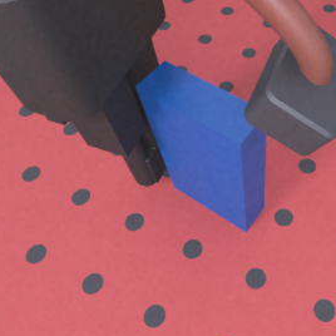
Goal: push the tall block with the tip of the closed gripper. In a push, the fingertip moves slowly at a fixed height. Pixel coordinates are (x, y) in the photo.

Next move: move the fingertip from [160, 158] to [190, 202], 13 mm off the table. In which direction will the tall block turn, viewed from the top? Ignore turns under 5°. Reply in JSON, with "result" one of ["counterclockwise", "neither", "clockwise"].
{"result": "counterclockwise"}
